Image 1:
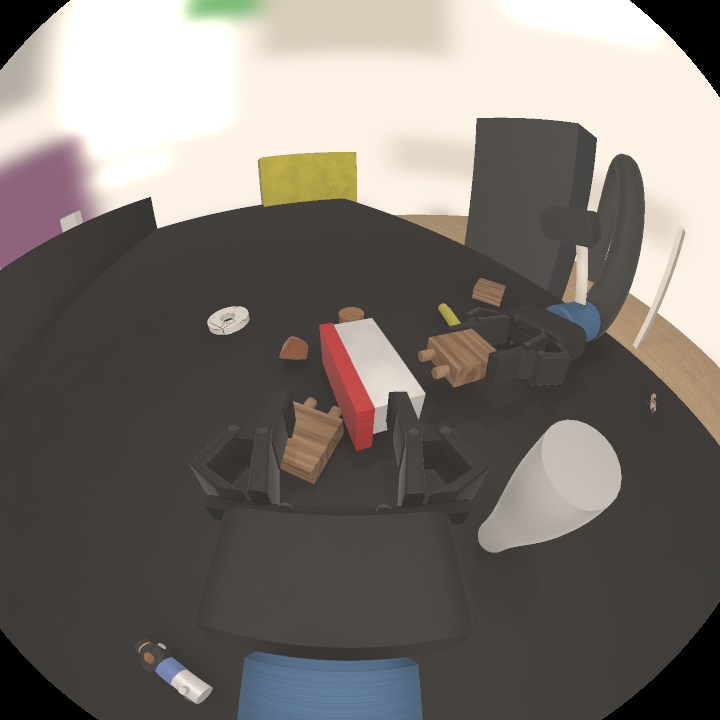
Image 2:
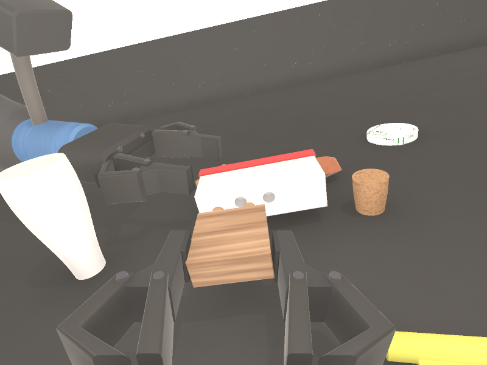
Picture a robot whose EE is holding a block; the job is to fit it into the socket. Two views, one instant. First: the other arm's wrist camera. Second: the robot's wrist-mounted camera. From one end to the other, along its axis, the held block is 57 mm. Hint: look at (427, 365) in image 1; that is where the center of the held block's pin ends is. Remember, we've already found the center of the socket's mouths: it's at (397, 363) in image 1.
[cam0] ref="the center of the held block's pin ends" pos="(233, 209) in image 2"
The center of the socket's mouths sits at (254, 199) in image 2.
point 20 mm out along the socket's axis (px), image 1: (420, 358)
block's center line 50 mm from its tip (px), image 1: (478, 351)
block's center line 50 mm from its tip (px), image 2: (231, 261)
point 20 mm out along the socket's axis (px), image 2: (255, 215)
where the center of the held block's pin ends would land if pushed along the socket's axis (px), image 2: (234, 196)
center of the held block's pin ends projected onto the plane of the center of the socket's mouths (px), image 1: (406, 370)

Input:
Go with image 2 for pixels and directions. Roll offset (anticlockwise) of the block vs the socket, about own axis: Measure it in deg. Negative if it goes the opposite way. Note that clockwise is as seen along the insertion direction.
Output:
-2

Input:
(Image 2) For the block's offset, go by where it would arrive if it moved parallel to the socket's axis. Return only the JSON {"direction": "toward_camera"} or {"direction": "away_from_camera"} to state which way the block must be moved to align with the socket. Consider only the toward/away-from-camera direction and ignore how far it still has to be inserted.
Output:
{"direction": "away_from_camera"}

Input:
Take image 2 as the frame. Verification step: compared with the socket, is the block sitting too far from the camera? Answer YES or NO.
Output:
NO

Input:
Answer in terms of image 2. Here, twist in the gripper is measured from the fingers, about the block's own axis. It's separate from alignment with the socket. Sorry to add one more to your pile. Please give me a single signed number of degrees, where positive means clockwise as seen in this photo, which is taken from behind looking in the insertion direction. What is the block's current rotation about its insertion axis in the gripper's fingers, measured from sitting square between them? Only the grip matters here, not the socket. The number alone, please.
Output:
-9

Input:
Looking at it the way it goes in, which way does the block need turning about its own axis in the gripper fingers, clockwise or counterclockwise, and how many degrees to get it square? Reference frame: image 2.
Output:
9° clockwise

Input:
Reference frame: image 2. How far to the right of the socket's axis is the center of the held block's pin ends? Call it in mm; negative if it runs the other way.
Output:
-14.5

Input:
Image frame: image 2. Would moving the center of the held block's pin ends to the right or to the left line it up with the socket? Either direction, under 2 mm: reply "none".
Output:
right

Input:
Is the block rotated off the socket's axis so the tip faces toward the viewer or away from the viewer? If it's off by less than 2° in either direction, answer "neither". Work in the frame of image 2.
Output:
neither
